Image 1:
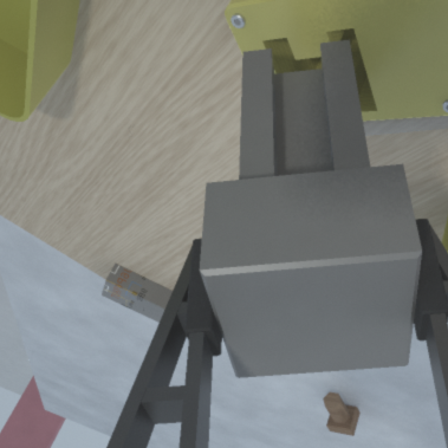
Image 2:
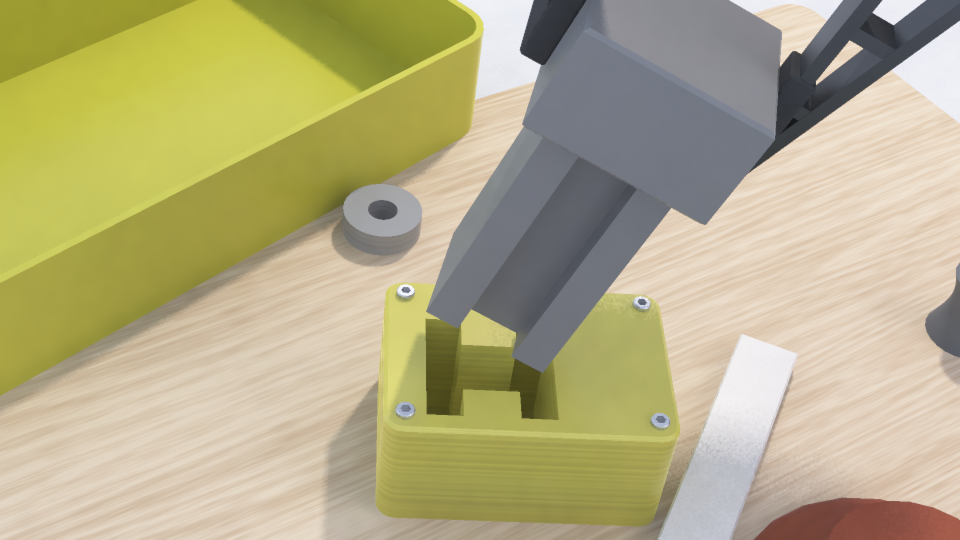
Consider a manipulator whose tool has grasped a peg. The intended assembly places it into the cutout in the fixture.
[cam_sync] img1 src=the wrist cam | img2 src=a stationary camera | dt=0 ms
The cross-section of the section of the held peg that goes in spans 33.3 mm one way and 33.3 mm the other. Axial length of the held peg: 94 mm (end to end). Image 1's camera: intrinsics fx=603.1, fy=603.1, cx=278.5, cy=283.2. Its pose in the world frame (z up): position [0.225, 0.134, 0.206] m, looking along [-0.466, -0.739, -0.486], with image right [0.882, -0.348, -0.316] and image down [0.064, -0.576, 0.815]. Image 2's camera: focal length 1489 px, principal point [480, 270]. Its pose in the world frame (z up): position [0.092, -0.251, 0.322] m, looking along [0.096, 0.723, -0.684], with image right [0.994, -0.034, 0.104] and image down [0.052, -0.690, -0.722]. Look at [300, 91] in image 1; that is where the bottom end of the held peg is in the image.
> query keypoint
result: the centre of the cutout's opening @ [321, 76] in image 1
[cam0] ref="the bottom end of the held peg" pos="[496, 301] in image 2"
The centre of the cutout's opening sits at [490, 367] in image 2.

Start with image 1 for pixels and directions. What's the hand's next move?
Tilt the peg's back end 17° to the left and 13° further from the camera, pivoting on its tip. Twist it 14° anticlockwise, as seen from its back end. Move the peg 4.5 mm to the right and 5.9 mm further from the camera. Then guide it straight in.
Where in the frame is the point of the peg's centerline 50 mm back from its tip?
[307, 197]
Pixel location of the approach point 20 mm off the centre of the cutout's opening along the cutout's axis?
[304, 114]
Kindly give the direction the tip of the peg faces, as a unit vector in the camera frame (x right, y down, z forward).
[-0.02, -0.79, 0.61]
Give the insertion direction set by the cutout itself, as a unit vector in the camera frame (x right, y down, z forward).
[0.32, -0.81, 0.49]
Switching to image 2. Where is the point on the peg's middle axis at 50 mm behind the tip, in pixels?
[592, 167]
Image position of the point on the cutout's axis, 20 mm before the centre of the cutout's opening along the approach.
[499, 314]
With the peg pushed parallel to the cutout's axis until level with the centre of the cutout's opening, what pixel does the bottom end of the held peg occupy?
[489, 347]
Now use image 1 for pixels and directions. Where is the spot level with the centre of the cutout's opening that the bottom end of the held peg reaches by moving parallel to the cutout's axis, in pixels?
[314, 58]
